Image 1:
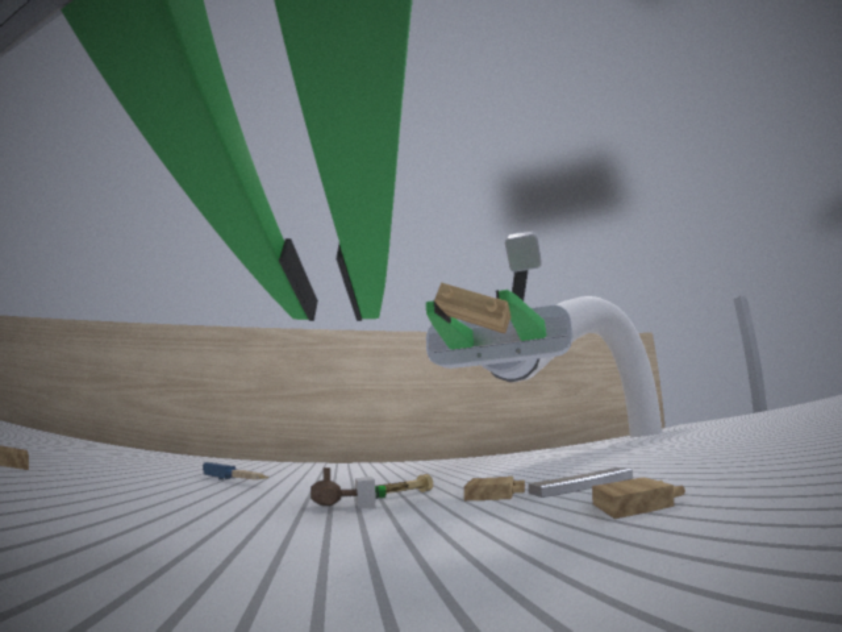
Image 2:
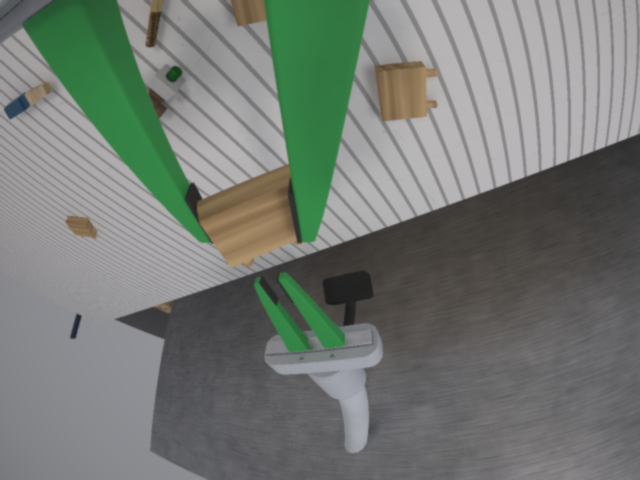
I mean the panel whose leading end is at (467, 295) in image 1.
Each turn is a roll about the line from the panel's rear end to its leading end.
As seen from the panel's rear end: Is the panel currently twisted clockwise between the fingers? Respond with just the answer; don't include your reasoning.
No
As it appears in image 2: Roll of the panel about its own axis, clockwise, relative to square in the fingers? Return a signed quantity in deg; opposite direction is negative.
-24
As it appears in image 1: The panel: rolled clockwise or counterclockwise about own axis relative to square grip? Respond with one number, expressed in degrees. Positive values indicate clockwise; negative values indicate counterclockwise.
24
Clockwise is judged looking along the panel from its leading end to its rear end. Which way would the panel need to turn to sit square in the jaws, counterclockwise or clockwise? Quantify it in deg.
Counterclockwise, 24°
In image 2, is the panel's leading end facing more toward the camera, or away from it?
Away
